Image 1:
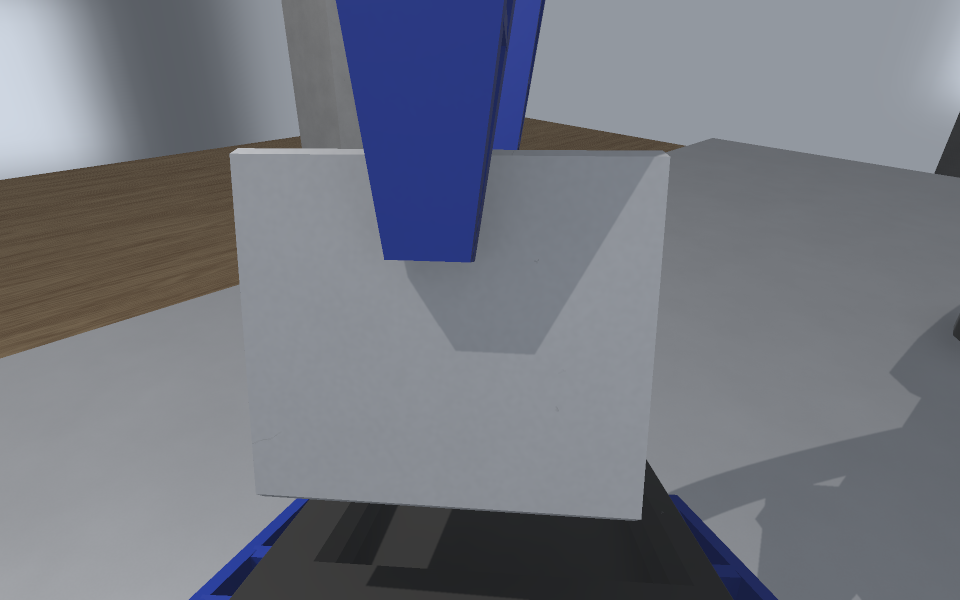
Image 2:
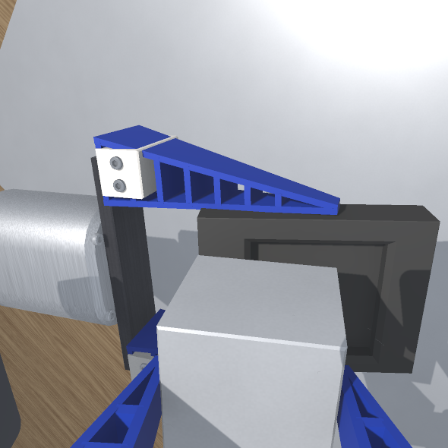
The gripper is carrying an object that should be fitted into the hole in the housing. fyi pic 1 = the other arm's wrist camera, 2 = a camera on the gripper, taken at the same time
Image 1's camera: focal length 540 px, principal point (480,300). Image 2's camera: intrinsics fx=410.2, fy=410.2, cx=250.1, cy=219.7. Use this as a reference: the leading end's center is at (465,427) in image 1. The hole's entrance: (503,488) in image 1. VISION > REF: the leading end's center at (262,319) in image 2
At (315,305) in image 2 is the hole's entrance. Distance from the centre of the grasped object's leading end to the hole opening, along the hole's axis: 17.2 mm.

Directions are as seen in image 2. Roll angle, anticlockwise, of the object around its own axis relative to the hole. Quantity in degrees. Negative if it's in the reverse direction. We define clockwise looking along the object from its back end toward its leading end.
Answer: -1.8
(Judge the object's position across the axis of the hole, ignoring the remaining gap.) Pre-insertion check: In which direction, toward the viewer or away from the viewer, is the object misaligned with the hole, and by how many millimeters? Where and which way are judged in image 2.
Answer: Toward the viewer, 8 mm
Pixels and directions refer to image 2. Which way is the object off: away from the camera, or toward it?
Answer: toward
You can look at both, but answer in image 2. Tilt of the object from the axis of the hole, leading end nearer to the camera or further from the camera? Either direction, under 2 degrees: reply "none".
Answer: none
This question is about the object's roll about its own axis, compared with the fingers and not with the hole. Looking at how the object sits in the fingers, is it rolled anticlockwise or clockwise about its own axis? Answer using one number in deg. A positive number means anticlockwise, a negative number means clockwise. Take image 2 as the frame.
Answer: 0.0
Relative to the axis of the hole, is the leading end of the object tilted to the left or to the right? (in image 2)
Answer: right
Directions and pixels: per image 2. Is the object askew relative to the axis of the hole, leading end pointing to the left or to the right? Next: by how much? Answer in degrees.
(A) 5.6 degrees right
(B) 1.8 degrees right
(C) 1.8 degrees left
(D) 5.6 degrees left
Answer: A
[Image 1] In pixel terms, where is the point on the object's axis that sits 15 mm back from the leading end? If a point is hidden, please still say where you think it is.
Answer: (466,324)
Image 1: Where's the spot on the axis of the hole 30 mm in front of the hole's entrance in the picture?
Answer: (509,321)
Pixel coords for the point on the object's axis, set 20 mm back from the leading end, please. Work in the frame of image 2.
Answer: (255,362)
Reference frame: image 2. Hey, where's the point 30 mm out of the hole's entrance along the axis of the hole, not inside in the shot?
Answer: (327,363)
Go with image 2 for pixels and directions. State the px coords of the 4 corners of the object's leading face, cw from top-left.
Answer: (200,256), (334,268), (321,377), (201,363)
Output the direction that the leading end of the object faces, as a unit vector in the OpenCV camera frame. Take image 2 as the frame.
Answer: [0.13, -0.35, 0.93]
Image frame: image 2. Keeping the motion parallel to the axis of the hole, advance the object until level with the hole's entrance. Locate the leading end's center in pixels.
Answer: (263,290)
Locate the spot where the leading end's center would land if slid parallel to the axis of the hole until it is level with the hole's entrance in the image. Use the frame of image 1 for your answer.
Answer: (462,543)
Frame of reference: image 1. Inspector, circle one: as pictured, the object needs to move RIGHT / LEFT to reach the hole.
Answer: Right
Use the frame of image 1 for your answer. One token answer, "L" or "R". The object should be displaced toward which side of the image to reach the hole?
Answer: R
